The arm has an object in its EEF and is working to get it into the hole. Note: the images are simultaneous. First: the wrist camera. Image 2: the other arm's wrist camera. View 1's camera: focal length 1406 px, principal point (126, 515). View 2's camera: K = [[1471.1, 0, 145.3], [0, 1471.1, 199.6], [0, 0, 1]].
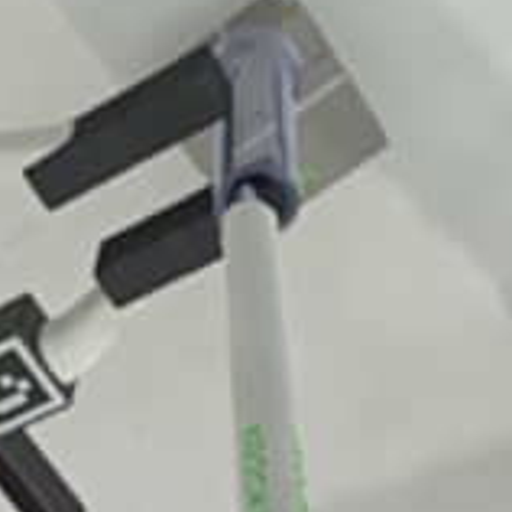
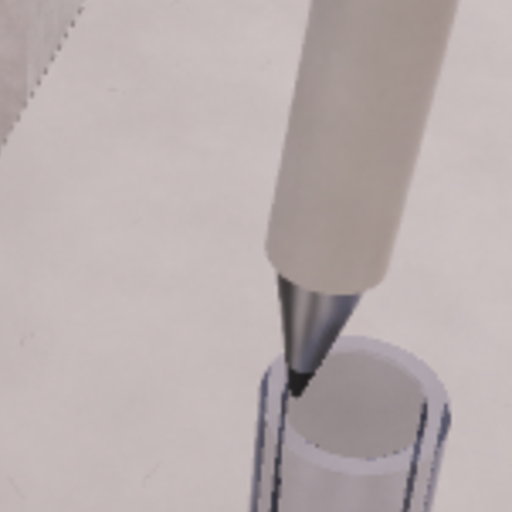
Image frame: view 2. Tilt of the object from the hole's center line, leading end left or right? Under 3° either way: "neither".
Left

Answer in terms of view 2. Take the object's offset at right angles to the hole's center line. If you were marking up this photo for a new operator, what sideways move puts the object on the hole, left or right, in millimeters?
Right, 3.7 mm

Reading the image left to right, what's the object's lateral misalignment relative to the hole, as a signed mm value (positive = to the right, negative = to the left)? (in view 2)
-3.7 mm
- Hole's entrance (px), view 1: (256, 204)
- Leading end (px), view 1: (245, 182)
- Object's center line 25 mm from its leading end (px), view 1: (254, 282)
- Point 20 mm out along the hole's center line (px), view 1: (257, 274)
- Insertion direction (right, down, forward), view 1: [0.07, -0.61, 0.79]
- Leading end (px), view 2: (295, 393)
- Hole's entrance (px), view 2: (354, 401)
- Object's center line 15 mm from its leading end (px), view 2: (338, 204)
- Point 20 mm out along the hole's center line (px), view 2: (394, 139)
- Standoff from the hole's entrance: 0.2 mm
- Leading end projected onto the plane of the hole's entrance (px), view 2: (294, 395)
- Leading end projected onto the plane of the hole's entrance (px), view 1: (245, 181)

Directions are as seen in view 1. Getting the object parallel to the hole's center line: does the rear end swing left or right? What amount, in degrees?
2° left
